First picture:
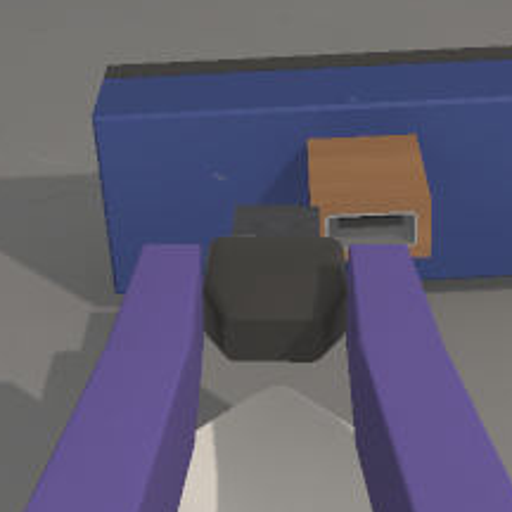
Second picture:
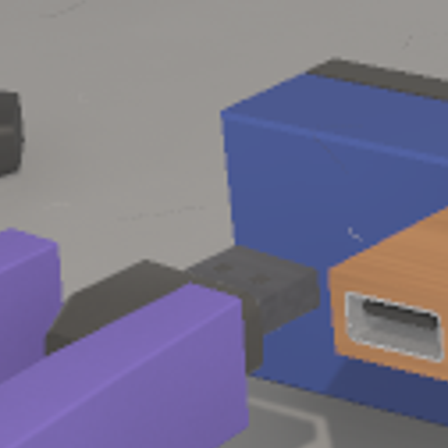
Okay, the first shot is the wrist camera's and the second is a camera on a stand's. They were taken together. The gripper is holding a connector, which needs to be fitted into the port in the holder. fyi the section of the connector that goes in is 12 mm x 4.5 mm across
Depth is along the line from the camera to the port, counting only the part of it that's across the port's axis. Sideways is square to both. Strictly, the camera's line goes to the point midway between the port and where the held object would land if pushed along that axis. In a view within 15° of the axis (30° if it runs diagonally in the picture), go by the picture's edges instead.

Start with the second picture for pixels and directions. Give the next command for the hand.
Turn the connector 3° counterclockwise, as seen from its back end. Move the connector 10.8 mm down in the image and 9.2 mm closer to the camera. Then slide it straight in.
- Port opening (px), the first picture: (371, 230)
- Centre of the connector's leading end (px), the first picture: (277, 218)
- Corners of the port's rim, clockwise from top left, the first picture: (327, 217), (414, 213), (414, 243), (328, 247)
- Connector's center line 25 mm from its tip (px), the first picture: (274, 321)
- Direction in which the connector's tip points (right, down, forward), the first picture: [0.01, -0.44, 0.90]
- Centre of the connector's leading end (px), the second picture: (278, 274)
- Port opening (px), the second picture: (393, 326)
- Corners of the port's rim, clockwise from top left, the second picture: (346, 293), (438, 315), (441, 359), (350, 337)
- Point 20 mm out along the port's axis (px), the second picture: (270, 394)
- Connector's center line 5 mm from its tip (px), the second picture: (247, 290)
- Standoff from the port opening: 2.6 mm
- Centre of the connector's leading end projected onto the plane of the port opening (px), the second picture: (294, 266)
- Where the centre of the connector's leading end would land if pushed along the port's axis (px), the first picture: (277, 209)
